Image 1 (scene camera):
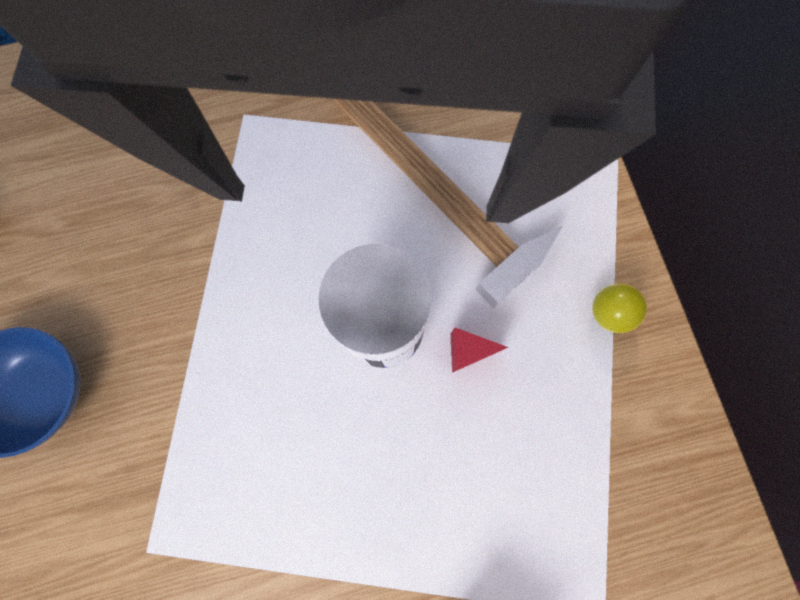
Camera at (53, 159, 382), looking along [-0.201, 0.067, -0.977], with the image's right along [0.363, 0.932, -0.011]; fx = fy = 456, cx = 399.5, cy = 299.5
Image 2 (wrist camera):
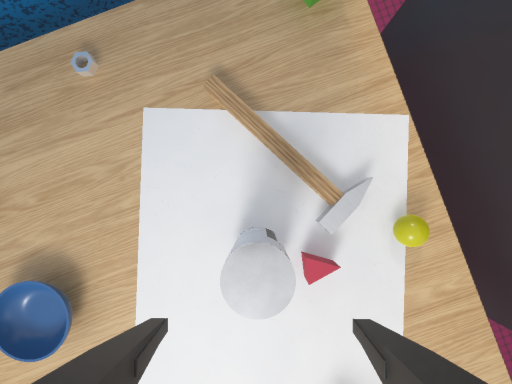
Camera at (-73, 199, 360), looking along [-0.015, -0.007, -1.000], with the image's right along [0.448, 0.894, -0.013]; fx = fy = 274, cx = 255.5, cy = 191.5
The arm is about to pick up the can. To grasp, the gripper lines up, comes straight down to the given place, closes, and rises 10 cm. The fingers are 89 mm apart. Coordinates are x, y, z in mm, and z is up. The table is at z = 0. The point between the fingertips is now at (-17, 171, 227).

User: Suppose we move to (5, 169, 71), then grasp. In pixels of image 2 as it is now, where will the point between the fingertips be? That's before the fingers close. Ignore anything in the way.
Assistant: (267, 273)

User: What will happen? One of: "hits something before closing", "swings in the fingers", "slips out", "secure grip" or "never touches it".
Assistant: secure grip
